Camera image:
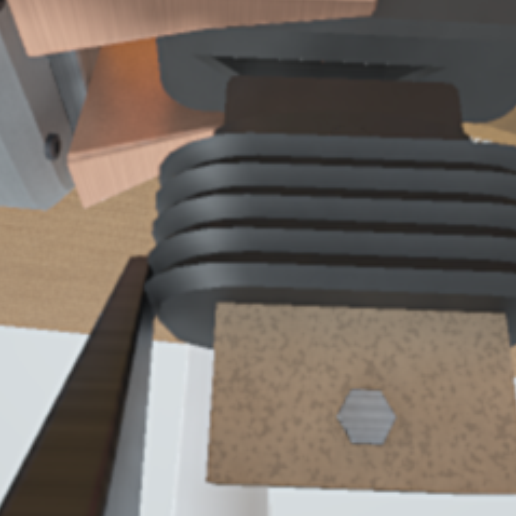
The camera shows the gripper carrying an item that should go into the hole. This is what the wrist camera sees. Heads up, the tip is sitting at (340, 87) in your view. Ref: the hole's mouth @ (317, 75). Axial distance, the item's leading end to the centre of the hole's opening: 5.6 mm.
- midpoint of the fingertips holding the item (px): (346, 273)
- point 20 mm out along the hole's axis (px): (321, 177)
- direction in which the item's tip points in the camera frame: [0.04, -0.90, 0.43]
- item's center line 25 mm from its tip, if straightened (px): (350, 229)
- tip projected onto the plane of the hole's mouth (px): (338, 61)

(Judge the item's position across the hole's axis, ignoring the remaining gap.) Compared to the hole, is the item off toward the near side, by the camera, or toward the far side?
Toward the near side, 3 mm.

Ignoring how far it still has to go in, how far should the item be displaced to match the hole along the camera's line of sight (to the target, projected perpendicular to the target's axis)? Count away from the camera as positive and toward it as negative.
+3 mm

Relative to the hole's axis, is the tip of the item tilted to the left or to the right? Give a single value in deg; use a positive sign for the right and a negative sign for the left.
2

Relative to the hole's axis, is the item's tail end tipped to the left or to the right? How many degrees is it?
2° left

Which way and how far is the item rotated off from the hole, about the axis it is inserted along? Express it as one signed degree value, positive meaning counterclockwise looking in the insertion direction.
+2°

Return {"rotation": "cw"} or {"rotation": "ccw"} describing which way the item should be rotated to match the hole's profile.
{"rotation": "cw"}

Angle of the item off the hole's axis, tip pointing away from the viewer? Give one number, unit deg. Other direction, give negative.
-6
